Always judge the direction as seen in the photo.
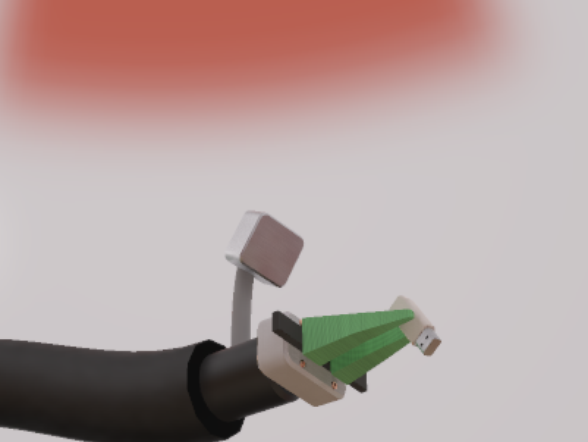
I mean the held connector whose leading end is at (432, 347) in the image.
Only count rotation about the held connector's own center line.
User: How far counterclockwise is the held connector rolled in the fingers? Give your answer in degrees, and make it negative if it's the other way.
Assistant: 16
